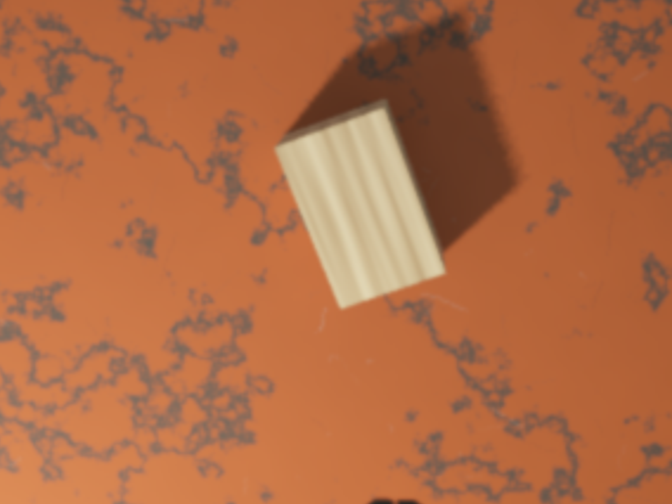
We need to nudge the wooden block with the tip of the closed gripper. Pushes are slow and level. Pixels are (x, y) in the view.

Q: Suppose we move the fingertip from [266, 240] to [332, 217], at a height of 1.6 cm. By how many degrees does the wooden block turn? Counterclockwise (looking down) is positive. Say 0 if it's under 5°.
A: 0
